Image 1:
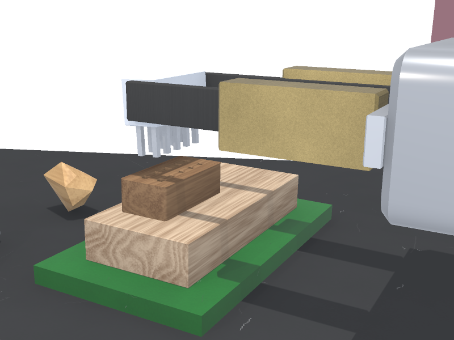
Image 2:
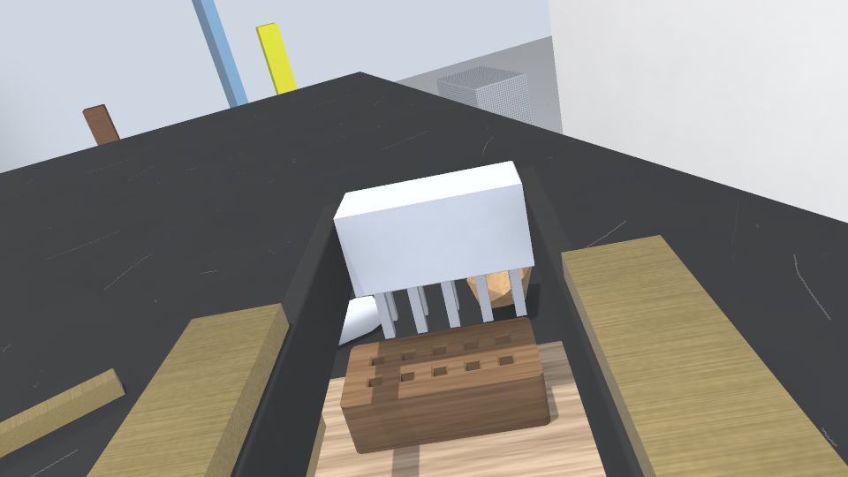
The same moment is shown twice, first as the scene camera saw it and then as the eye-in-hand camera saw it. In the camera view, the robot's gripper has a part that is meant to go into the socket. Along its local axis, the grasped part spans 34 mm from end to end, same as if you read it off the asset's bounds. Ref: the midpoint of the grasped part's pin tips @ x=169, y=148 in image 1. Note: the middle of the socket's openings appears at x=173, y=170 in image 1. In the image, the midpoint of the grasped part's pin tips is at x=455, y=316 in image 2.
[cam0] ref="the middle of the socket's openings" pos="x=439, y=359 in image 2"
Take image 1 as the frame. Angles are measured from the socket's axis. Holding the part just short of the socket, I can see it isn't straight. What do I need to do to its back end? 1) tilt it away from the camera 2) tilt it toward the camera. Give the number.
2
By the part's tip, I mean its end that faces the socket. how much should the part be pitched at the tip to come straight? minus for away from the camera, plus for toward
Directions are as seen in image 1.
-2°
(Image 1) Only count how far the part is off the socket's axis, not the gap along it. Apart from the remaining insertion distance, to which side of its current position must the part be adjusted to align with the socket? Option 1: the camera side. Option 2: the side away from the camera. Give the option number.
1
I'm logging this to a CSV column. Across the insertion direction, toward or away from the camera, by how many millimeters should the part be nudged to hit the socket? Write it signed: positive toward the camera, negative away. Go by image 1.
7.8
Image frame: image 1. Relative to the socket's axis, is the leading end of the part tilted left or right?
Right
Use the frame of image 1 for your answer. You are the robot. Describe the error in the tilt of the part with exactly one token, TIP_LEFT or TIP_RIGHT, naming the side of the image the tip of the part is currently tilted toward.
TIP_RIGHT
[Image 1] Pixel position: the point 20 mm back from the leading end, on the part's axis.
x=167, y=105
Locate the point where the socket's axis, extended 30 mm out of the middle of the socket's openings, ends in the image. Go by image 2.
x=413, y=253
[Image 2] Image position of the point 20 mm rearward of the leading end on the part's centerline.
x=439, y=243
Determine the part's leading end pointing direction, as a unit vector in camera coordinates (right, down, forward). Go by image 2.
[0.20, 0.91, 0.37]
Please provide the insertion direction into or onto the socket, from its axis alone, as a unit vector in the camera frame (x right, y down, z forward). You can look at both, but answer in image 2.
[0.20, 0.88, 0.43]
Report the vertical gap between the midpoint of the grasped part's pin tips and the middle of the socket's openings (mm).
7.9
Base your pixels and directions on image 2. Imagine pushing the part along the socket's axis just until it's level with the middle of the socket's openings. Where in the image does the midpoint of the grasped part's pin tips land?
x=460, y=341
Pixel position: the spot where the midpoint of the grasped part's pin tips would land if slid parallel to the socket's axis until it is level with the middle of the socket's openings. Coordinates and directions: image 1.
x=169, y=165
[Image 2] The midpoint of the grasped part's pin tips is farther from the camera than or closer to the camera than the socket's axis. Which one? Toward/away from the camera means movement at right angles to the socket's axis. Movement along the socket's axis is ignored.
Farther
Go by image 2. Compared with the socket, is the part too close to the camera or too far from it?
Too far
